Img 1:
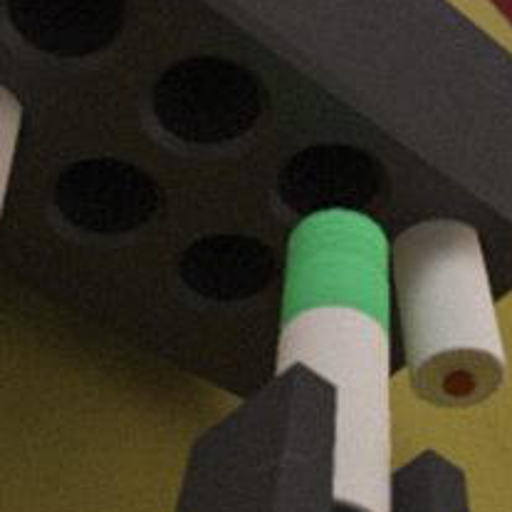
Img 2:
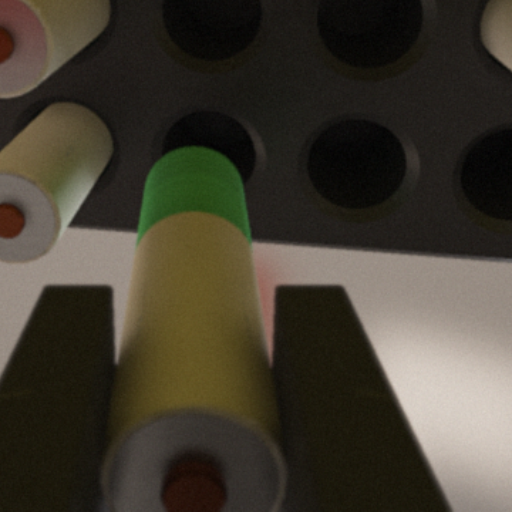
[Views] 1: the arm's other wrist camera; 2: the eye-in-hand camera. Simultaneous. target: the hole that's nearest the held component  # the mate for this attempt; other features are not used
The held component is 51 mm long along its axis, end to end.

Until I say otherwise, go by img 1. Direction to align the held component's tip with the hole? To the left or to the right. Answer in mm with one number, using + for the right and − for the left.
-0.5
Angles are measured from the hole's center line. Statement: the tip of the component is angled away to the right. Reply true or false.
true
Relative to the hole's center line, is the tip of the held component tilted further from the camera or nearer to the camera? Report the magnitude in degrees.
Further, 5.5°
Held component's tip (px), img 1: (337, 247)
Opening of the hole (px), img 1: (329, 190)
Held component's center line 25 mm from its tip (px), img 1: (332, 374)
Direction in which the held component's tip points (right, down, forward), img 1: [0.03, -0.58, 0.81]
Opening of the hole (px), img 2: (207, 159)
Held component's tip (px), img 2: (193, 190)
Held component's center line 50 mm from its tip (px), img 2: (193, 484)
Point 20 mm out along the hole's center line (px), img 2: (190, 217)
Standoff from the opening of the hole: 11.8 mm
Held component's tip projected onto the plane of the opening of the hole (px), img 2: (203, 159)
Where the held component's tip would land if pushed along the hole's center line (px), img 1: (332, 192)
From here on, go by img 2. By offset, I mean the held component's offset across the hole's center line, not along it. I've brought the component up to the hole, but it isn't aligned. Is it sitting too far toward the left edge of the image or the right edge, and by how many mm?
The left edge, 0.6 mm
